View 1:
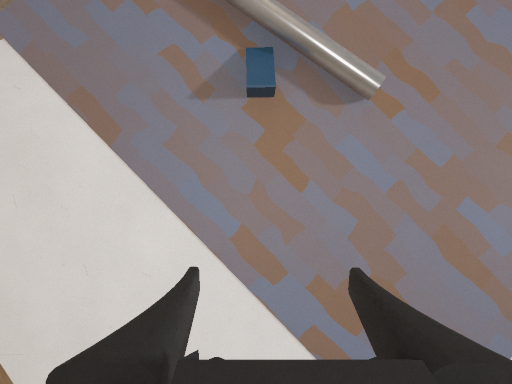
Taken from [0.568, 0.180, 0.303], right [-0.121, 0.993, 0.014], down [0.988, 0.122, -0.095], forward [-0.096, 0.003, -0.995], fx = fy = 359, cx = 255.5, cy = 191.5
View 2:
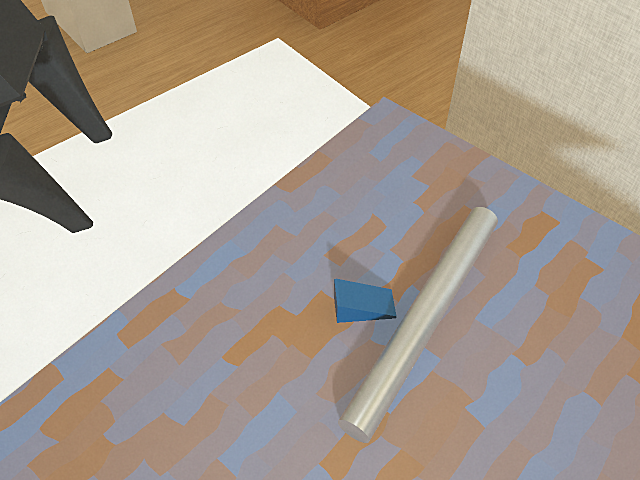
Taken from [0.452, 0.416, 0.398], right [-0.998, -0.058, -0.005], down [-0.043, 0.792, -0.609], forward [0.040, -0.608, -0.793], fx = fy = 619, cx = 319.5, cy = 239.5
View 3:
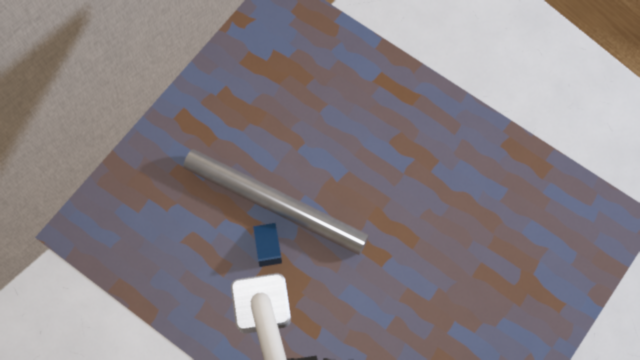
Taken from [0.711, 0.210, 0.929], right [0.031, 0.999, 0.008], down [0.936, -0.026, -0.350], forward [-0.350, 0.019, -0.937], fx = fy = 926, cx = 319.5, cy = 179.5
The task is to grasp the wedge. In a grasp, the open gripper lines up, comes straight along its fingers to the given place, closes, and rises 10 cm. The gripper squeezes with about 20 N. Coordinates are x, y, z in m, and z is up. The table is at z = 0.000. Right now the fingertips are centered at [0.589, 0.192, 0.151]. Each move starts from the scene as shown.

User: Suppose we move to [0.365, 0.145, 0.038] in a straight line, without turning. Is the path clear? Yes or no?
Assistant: Yes

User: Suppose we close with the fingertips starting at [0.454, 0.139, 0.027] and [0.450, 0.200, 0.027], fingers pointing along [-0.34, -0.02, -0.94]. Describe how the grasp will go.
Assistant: The fingers miss it, and close on air.

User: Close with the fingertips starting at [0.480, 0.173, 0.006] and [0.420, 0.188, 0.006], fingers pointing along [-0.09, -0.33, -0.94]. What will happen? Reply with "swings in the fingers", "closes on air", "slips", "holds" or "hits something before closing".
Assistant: slips

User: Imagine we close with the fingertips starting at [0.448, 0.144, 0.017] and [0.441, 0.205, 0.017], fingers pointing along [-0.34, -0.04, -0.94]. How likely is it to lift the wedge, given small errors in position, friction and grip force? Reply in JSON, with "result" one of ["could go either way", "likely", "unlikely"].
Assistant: {"result": "likely"}

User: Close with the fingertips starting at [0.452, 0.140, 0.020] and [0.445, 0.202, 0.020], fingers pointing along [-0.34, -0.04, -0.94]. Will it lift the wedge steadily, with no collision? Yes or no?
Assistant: Yes

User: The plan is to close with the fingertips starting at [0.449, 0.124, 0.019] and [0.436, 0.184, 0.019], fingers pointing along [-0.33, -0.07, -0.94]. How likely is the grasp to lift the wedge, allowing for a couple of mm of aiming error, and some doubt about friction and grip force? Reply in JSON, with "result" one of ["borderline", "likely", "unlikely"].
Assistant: {"result": "unlikely"}

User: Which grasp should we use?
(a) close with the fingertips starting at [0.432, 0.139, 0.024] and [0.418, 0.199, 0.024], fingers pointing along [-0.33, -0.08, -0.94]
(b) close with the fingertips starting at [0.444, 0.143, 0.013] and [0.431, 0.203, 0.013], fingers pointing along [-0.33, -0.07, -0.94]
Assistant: (b)

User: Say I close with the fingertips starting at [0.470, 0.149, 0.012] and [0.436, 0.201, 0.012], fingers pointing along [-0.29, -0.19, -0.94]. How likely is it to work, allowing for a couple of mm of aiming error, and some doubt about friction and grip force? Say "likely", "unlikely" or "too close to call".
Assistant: too close to call

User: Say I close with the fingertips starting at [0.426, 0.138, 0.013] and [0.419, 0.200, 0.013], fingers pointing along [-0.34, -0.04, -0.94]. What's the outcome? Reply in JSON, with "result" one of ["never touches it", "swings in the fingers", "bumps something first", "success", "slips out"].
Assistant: {"result": "bumps something first"}
